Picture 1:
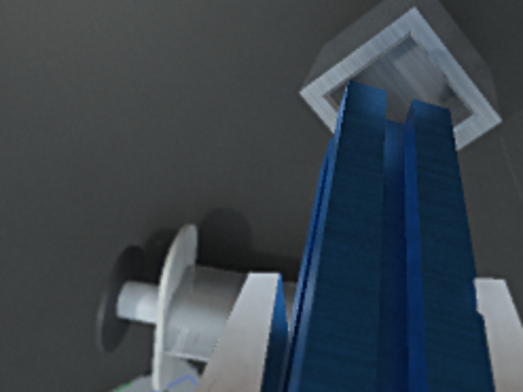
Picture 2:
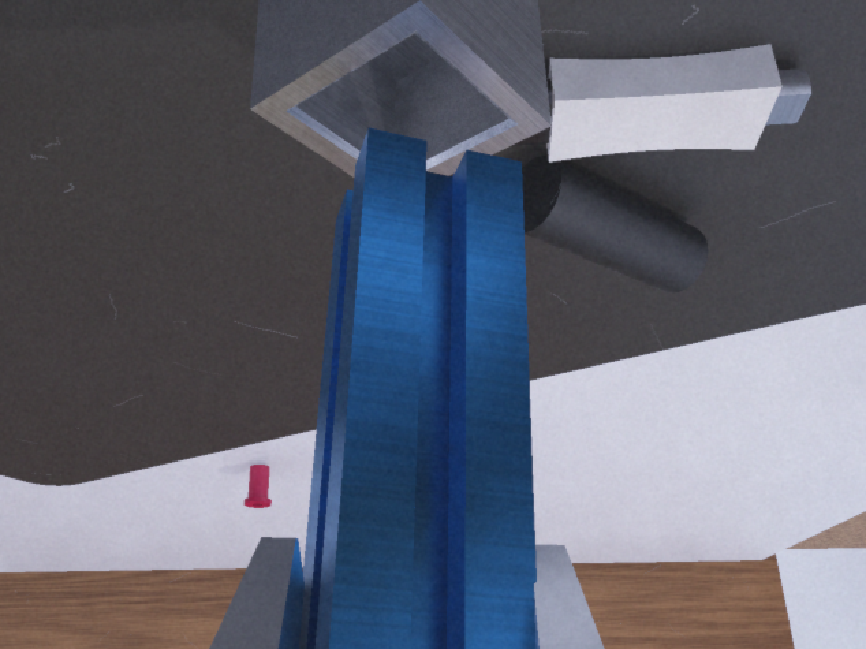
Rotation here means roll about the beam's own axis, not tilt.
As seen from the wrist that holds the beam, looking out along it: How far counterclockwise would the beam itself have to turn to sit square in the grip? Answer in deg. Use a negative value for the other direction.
+16

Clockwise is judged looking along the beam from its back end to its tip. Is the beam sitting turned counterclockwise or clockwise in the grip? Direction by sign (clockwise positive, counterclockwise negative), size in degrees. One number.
+16

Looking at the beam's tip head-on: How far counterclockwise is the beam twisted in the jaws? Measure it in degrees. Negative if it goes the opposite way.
+16

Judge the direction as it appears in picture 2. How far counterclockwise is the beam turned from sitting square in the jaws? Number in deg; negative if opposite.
-16
